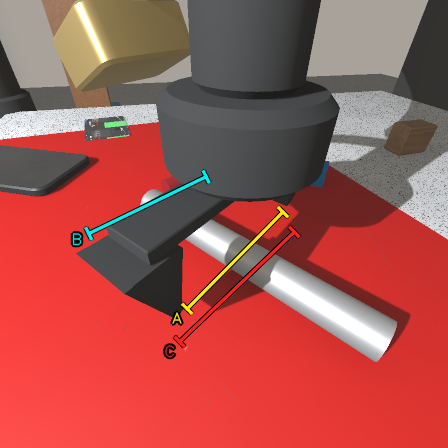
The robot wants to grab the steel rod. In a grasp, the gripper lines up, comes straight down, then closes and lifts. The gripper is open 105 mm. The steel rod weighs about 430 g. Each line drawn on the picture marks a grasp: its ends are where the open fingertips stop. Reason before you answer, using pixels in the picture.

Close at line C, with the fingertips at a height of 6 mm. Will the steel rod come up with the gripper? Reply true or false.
Open fingertips: (179, 341) and (294, 231)
Way in: clear.
The fingers overlap it by 15 mm from their tips.
Width at the pads: 20 mm
Once gripped, the pads press on it head-on.
Weight: about 430 g
Center of mass: (238, 253), 13 mm horizontally from the middle of where it's gripped
The pads can hold that.
Answer: true
